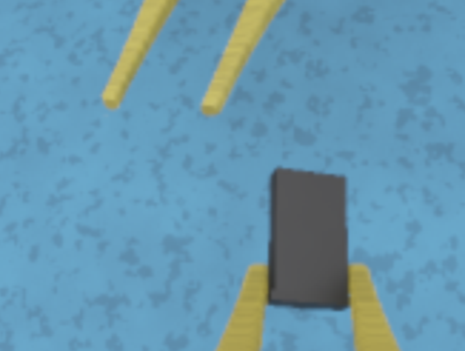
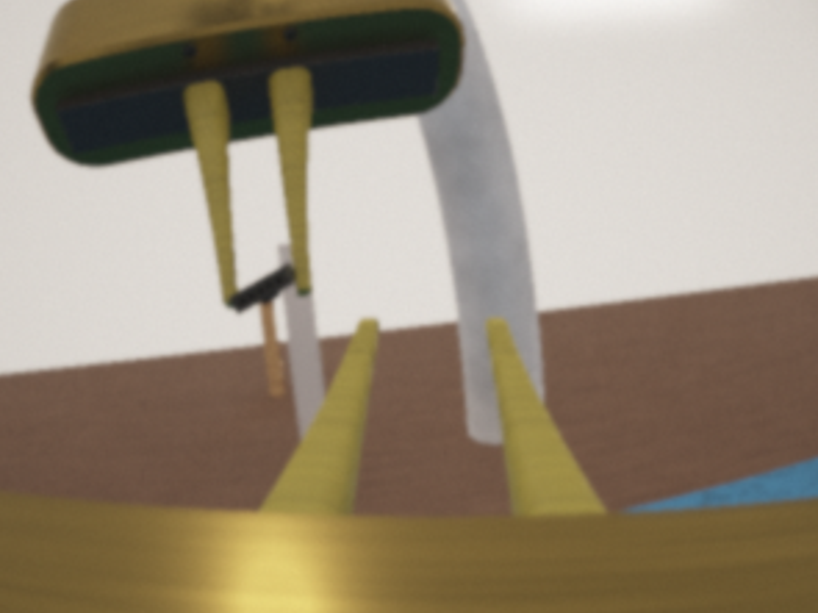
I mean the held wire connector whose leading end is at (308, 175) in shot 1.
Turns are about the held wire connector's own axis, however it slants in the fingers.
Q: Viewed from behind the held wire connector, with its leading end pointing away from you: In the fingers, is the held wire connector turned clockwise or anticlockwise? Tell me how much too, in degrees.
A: clockwise, 19.7°
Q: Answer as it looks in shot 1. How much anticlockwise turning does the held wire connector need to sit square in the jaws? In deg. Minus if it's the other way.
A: 19.7
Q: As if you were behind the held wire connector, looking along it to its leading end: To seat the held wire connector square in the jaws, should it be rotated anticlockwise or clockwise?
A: anticlockwise
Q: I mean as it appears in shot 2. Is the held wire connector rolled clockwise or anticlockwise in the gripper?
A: anticlockwise
